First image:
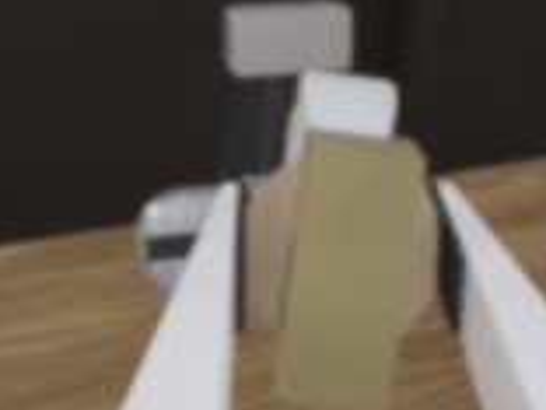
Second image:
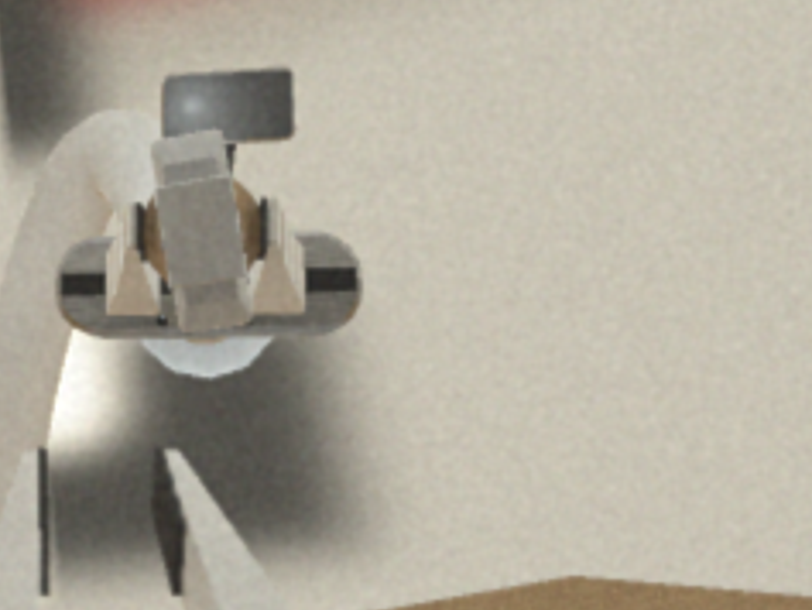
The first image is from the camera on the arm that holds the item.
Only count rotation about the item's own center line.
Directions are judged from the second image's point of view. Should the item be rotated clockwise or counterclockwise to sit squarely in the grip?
Clockwise
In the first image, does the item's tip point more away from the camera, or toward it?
Away
